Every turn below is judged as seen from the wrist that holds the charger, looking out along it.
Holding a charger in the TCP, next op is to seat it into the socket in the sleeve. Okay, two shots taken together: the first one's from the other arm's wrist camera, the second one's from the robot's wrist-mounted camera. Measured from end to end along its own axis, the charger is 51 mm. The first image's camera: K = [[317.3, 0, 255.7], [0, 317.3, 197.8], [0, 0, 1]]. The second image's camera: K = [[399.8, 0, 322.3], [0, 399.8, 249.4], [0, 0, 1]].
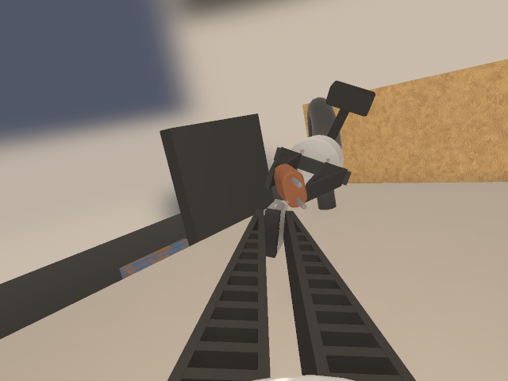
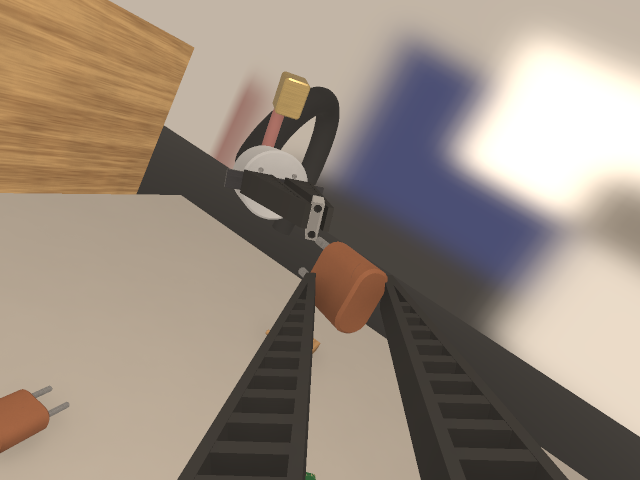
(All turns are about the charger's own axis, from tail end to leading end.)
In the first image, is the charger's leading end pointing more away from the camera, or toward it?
toward
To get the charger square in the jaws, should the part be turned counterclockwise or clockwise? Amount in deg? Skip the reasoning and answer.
32° counterclockwise
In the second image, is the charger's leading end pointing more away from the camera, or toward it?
away
